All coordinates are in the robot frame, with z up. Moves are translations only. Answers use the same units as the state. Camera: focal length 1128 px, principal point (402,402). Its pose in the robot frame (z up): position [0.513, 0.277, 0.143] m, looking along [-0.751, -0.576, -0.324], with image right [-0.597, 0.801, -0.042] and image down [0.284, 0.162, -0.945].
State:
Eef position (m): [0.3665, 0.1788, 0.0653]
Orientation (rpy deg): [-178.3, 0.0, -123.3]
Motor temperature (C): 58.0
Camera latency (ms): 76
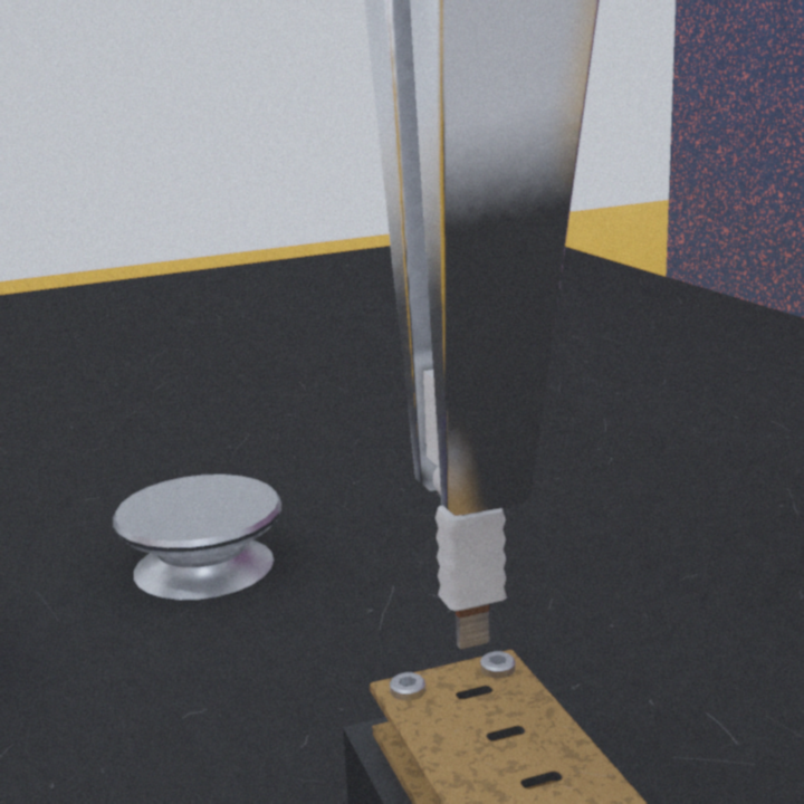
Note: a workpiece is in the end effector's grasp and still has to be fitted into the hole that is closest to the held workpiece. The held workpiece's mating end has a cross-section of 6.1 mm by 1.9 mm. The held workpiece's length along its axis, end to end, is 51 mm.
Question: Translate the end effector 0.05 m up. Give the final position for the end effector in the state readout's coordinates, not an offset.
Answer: [0.3665, 0.1788, 0.1153]
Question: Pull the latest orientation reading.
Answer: [-178.3, 0.0, -123.3]
